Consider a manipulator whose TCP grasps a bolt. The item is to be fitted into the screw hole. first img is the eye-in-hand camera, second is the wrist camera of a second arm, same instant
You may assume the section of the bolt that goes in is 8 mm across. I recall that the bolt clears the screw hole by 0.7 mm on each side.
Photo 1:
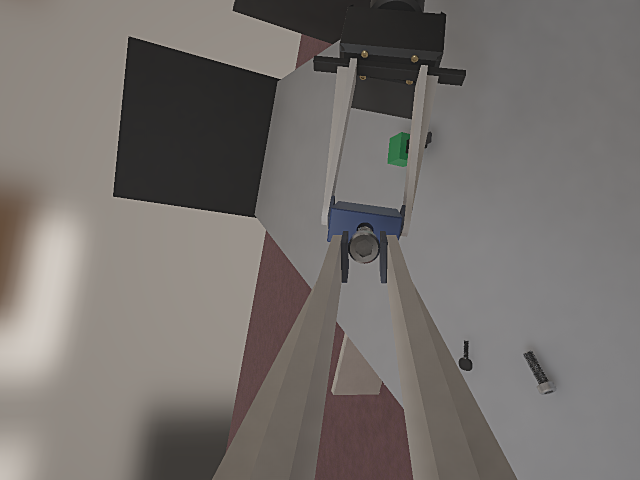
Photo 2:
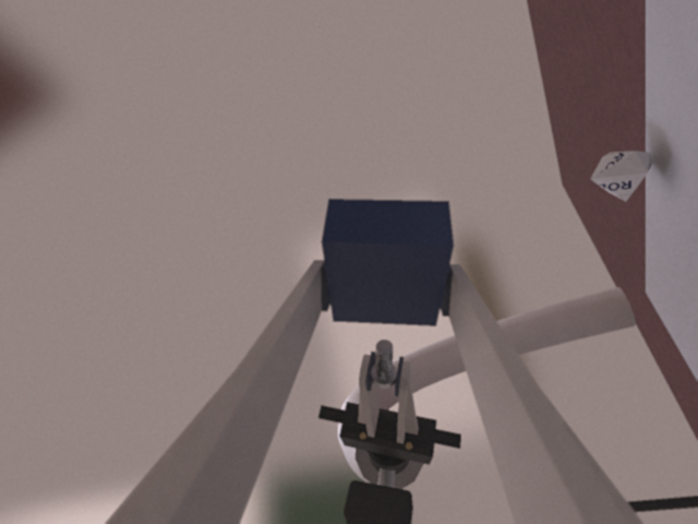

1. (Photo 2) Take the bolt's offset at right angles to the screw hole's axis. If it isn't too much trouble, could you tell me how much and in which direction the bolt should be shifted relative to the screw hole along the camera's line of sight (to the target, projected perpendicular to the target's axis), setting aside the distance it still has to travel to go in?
3.0 mm away from the camera

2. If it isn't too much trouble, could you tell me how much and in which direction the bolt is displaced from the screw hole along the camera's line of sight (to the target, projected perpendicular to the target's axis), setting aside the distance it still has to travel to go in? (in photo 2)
3.0 mm toward the camera

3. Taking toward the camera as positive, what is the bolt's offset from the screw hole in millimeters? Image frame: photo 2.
3.0 mm
